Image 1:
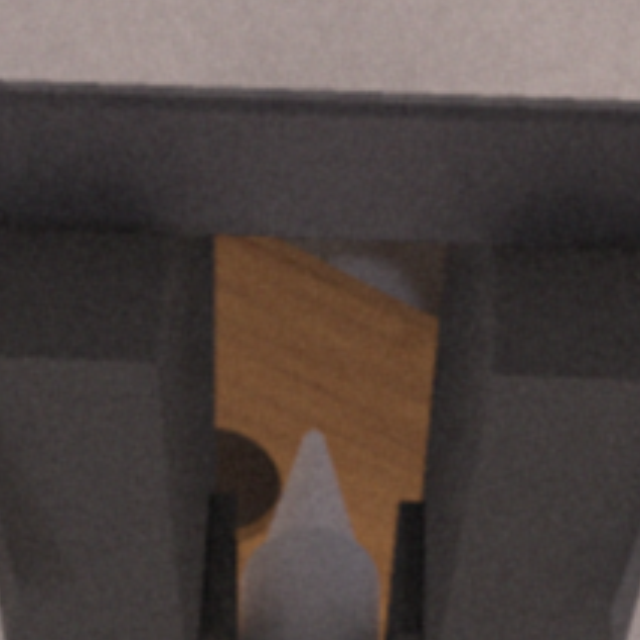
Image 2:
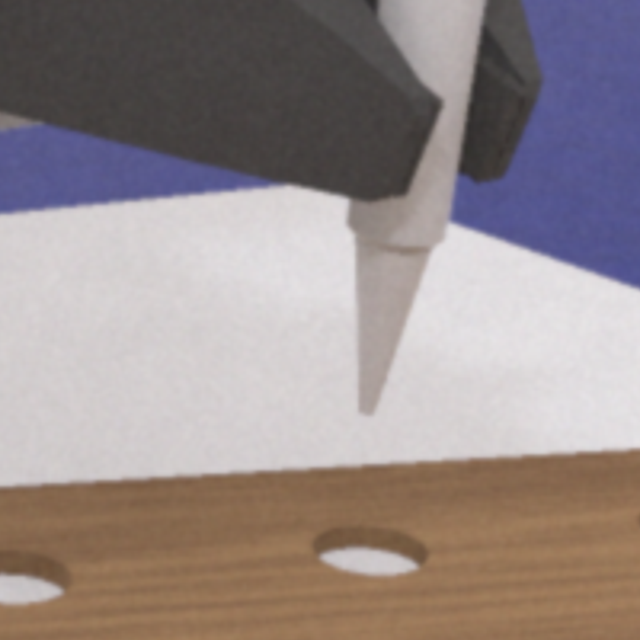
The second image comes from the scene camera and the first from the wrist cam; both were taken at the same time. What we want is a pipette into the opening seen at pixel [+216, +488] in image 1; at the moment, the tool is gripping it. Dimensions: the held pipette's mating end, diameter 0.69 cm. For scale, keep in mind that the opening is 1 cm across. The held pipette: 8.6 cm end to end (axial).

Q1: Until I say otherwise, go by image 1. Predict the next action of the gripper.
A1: Swing the pipette's back end 3 deg left, pivoting on its tip. Shift the pipette 6.4 mm left and 9.6 mm farther from the camera. Then slide it straight in.
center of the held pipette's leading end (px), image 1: [313, 440]
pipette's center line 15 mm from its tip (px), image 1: [310, 568]
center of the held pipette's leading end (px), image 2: [366, 412]
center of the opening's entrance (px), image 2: [370, 549]
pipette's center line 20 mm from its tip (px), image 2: [400, 197]
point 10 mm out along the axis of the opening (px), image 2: [382, 442]
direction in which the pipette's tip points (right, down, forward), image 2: [-0.19, 0.92, 0.34]
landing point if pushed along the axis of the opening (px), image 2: [357, 495]
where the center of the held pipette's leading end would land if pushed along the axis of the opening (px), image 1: [319, 382]
